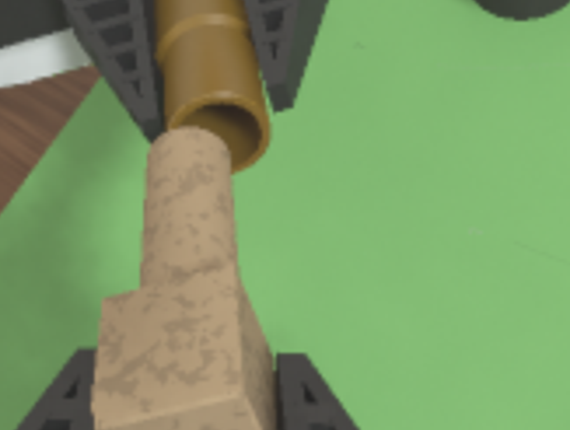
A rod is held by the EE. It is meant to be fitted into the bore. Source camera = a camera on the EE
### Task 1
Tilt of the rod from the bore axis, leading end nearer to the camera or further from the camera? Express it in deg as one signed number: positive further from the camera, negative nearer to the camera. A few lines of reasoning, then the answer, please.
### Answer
Leading end at (188, 162)
50 mm back along its center line: (190, 383)
If it were straight, that would be at (205, 397)
The difference has a component of 14.8 px nearer to the camera
At about 4.75 px/mm, that's 14.8 / 4.75 = 3.1 mm
Its back end leans asin(3.1 / 50) = 4° that way, so its leading end points further from the camera
Answer: 4
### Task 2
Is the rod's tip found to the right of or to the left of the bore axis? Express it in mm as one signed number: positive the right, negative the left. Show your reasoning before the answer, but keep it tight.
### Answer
Leading end at (188, 162), bore at (219, 137)
Gap along the axis ≈ 4.3 mm
Pushed straight in, it lands at (187, 147)
Its miss has a component of 32.6 px to the left
Scale that way ≈ 5.4 px/mm
Offset = 32.6 / 5.4 = 6.0 mm
Answer: -6.0
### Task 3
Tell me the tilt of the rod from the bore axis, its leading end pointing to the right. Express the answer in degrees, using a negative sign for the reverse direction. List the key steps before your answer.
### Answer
Leading end at (188, 162)
50 mm back along its center line: (190, 383)
If it were straight, that would be at (205, 397)
The difference has a component of 12.9 px to the left
At about 7.41 px/mm, that's 12.9 / 7.41 = 1.7 mm
Its back end leans asin(1.7 / 50) = 2° that way, so its leading end points to the right
Answer: 2
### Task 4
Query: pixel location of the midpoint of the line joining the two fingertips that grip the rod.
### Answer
(191, 369)
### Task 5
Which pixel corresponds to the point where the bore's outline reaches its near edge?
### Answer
(216, 102)
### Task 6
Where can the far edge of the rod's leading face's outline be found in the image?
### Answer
(191, 195)
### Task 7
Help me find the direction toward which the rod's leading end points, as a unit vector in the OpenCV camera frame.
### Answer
[-0.02, -0.49, 0.87]
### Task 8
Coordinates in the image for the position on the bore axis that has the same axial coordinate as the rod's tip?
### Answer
(220, 152)
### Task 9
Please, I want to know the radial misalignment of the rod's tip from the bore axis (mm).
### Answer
6.2 mm
